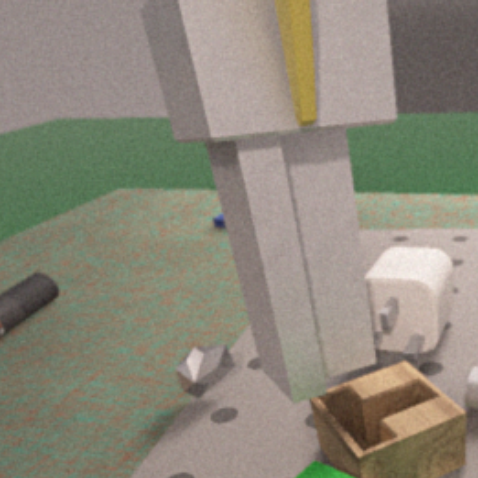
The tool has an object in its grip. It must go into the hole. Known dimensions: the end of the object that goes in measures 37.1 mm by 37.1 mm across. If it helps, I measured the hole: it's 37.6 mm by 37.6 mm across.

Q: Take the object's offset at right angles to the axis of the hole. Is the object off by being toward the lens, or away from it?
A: Away from the lens, 11 mm.
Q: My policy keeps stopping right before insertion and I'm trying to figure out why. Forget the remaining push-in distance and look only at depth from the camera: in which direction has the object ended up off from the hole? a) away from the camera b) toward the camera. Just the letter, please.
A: a
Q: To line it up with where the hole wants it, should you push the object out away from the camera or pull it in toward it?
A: Pull in
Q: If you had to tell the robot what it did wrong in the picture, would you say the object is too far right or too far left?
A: I'd say it's too far left.
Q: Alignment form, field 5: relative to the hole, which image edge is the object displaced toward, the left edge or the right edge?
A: Left edge
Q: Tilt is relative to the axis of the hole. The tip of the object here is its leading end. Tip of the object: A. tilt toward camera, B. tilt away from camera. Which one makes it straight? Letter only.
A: B
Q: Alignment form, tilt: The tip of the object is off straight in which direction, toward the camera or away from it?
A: The tip is off straight by 9° toward the camera.
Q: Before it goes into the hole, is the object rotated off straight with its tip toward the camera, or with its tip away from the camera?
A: It's rotated with its tip toward the camera.
